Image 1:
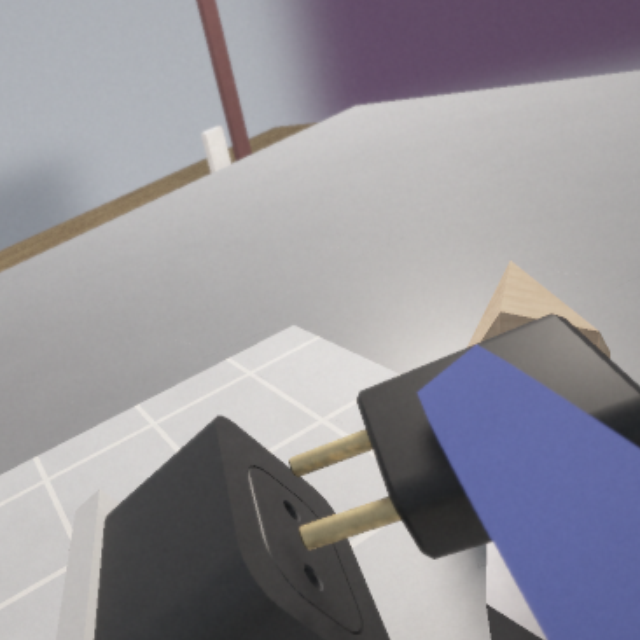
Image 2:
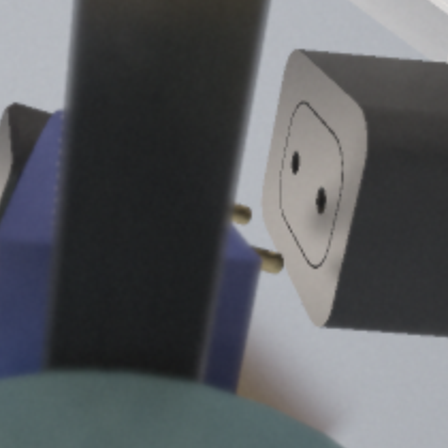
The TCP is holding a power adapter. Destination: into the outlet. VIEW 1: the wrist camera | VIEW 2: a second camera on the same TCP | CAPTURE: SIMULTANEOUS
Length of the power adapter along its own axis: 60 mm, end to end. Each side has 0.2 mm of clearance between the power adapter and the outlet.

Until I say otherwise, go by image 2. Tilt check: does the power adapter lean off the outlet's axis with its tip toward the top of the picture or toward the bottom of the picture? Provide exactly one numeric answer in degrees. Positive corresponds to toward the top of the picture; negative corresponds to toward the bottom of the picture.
-10
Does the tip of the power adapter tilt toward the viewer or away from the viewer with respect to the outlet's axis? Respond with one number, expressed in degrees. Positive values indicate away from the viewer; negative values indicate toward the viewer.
14
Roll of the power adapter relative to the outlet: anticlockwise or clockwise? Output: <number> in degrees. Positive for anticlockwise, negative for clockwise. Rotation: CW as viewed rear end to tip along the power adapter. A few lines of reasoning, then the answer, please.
Across its tip, its midline runs from [258, 247] to [266, 231]
Matched to the outlet, that would run from [258, 247] to [266, 230]
So it's rolled about 1° clockwise
Final answer: -1
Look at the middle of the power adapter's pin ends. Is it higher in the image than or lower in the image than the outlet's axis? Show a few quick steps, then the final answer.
Tip at [262, 239], outlet at [307, 180]
Gap along the axis ≈ 8.8 mm
Pushed straight in, it lands at [302, 242]
Its miss has a component of 62.1 px toward the bottom of the picture
Scale that way ≈ 4.66 px/mm
Offset = 62.1 / 4.66 = 13.3 mm
Final answer: lower
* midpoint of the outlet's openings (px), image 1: [302, 541]
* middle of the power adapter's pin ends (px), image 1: [297, 501]
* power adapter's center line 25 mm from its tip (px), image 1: [417, 458]
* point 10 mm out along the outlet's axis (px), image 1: [336, 514]
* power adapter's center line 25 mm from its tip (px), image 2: [158, 209]
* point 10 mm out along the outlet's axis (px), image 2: [262, 176]
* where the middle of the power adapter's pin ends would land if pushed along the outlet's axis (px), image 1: [266, 526]
